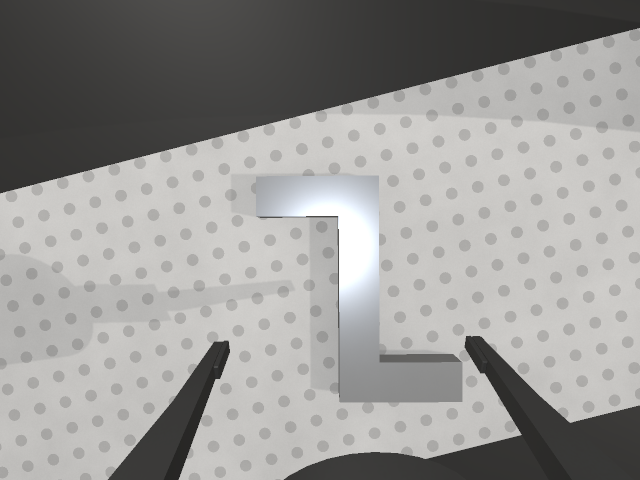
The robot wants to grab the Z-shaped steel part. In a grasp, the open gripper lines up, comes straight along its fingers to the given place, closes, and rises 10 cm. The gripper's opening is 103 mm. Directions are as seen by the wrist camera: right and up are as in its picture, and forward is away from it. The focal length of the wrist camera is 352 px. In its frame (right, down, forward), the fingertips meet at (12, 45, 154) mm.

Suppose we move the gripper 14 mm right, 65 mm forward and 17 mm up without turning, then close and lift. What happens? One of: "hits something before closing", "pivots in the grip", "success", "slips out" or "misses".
success

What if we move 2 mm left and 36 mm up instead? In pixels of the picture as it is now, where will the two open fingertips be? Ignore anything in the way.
(225, 262) and (460, 257)

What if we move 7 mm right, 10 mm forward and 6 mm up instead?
(250, 326) and (471, 322)

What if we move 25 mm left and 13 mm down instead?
(171, 374) and (406, 370)

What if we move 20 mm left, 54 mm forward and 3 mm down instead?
(218, 323) and (392, 319)
